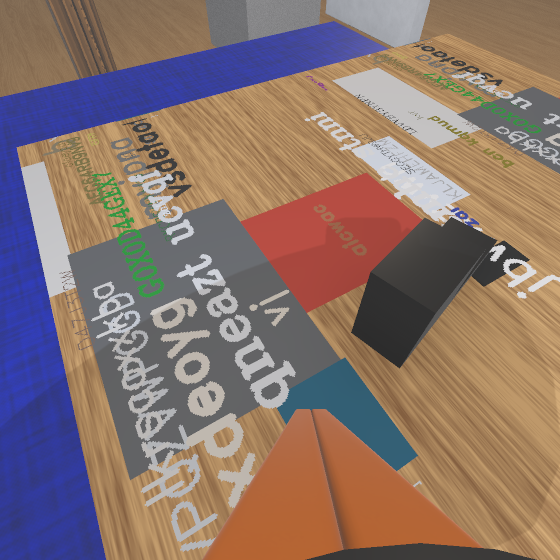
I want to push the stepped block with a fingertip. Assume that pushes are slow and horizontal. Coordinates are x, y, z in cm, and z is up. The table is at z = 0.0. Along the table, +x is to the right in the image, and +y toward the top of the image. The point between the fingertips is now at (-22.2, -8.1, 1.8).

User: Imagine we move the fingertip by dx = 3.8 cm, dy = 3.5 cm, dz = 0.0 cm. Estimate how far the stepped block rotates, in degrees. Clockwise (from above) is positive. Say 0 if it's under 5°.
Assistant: 0

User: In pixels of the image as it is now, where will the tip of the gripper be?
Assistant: (401, 325)
